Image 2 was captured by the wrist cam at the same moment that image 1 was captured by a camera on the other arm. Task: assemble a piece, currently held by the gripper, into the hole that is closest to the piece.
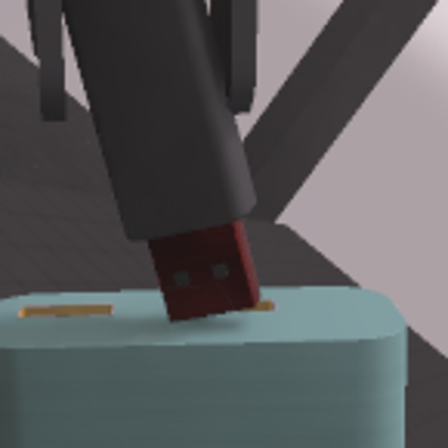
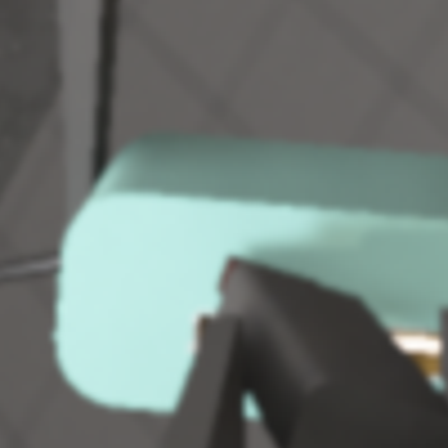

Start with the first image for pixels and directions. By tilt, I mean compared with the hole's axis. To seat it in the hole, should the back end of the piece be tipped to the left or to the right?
right

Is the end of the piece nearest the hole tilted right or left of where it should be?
right

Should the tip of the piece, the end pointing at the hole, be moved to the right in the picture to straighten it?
No

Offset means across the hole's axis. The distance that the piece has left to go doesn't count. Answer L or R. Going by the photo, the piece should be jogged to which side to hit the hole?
R

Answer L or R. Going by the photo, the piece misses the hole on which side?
L

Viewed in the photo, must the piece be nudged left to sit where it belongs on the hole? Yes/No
No

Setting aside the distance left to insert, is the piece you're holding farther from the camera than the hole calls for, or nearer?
Nearer
